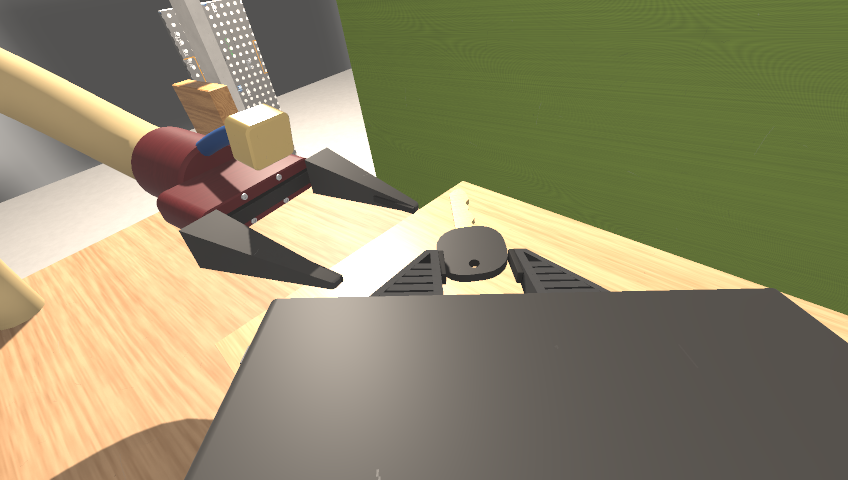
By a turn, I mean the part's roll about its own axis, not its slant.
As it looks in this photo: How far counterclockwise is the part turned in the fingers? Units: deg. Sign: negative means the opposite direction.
8

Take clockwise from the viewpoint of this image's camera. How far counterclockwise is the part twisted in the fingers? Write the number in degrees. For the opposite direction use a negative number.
8
